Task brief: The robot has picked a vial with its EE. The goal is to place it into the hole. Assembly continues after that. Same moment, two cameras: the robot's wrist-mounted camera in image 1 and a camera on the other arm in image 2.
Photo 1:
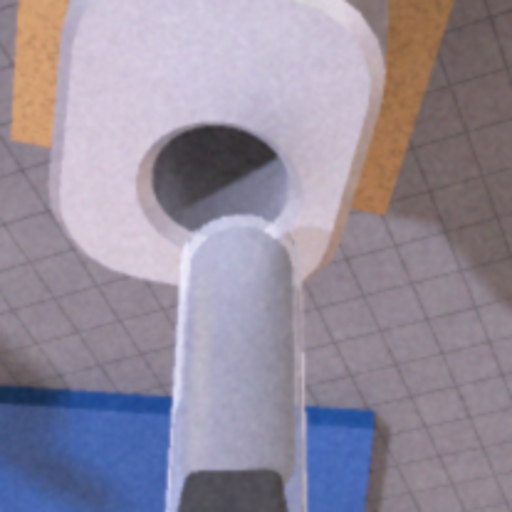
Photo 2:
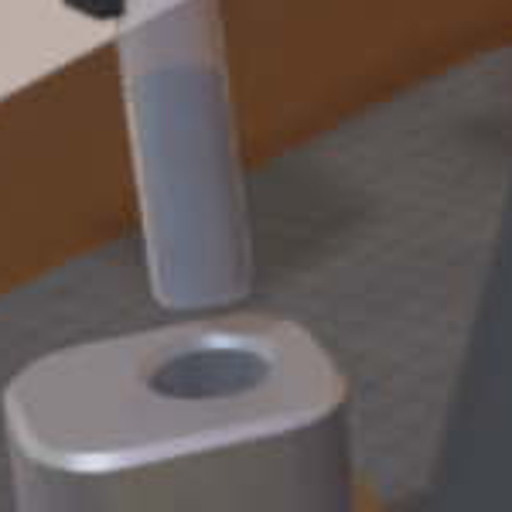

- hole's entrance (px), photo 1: (219, 193)
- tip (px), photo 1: (241, 258)
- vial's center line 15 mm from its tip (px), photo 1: (239, 353)
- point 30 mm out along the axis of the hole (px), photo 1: (189, 382)
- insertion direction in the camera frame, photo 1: [0.09, -0.78, 0.61]
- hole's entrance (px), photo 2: (209, 364)
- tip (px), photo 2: (204, 292)
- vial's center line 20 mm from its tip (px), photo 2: (185, 152)
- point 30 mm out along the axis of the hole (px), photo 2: (189, 158)
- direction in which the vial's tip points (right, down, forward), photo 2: [0.05, 0.95, 0.32]
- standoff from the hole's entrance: 0.9 cm
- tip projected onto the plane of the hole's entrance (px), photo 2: (210, 352)
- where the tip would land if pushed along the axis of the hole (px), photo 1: (248, 206)

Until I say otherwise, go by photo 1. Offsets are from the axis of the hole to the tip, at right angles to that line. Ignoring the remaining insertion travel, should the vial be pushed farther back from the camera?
No.

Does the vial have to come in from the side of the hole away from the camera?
Yes

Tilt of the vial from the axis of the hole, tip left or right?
left

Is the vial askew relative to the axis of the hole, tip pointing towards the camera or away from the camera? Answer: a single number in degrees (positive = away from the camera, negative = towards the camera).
1

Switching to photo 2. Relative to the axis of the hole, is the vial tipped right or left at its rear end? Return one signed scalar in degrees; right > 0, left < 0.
-2

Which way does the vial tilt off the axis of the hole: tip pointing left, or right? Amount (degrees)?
2° right
